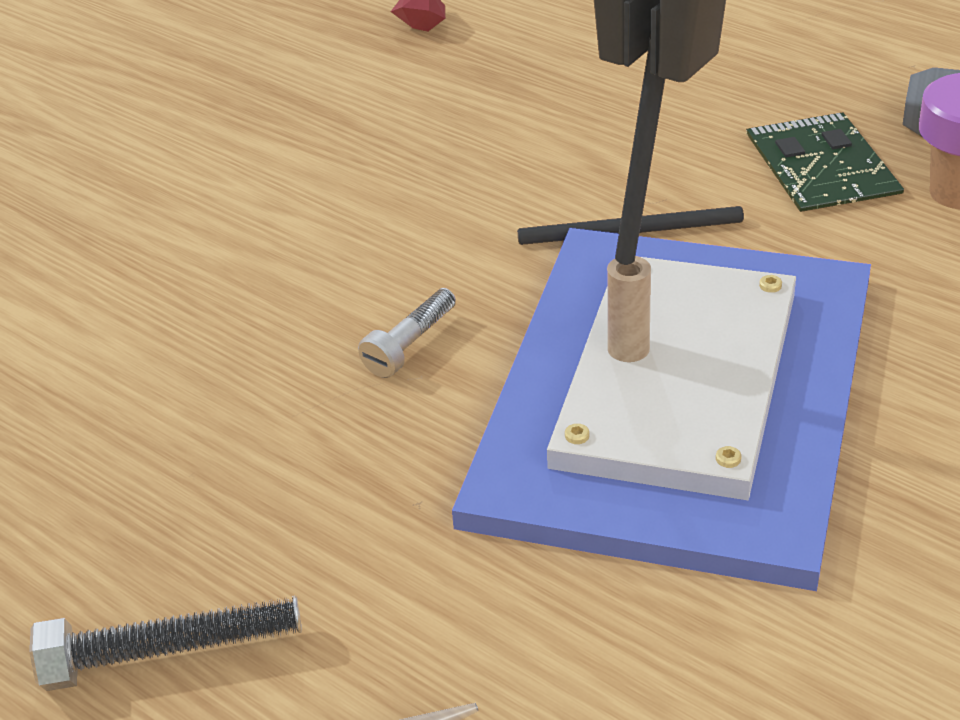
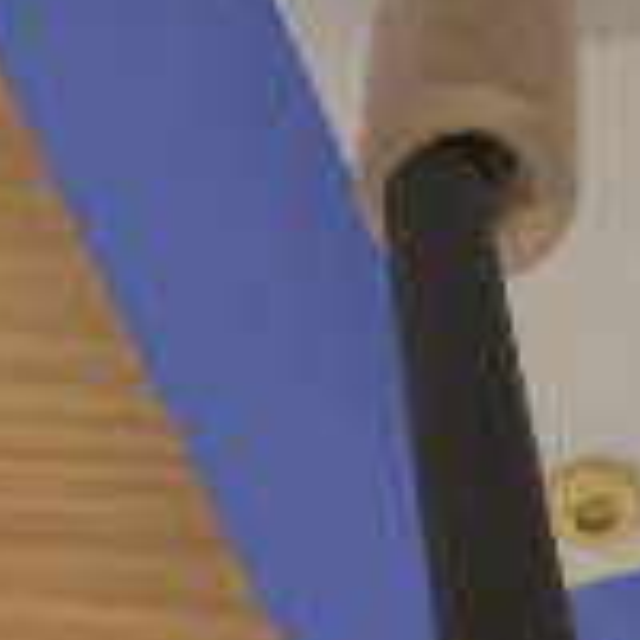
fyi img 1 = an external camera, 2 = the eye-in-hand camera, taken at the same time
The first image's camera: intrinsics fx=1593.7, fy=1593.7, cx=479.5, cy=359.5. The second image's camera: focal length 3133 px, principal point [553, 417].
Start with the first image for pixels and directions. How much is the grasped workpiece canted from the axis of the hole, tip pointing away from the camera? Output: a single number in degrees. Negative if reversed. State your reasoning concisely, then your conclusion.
Tip at [624, 260]
30 mm back along its center line: [643, 145]
If it were straight, that would be at [625, 146]
The difference has a component of 2.0 px further from the camera
At about 2.52 px/mm, that's 2.0 / 2.52 = 0.8 mm
Its back end leans asin(0.8 / 30) = 2° that way, so its tip points nearer to the camera
Final answer: -2
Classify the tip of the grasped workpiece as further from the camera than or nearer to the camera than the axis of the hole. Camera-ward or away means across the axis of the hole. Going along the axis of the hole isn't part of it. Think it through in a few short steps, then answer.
The first image: tip at [624, 260], hole at [629, 268]
The second image: tip at [432, 194], hole at [467, 187]
Let g be the gap along the axis, d the offset away from the first image's camera, and s the offset to the right in the first image
s ≈ -1.0 mm
In the first image it looks 1.8 mm out along the axis: 0.8 g + 0.6 d = 1.8
In the second image it looks 0.4 mm out along the axis: 0.47 g - 0.73 d - 0.5 s = 0.4
Solving: g = 1.4 mm, d = 1.1 mm
Final answer: further
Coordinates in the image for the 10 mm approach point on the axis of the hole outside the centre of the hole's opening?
[629, 231]
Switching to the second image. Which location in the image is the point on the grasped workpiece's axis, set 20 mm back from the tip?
[465, 400]
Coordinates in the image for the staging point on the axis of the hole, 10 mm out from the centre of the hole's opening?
[461, 301]
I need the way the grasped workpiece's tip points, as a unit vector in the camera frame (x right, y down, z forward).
[-0.10, -0.45, 0.89]
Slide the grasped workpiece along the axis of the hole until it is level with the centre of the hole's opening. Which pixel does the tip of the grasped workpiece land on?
[433, 179]
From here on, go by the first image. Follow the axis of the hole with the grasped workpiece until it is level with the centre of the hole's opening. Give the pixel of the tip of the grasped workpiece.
[624, 265]
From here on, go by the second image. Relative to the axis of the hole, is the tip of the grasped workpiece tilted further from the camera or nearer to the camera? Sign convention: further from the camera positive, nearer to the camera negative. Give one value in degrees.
6
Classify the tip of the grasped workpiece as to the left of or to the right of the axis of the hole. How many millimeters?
1.5 mm left
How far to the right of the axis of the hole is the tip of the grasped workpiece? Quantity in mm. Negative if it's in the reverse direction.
-1.5
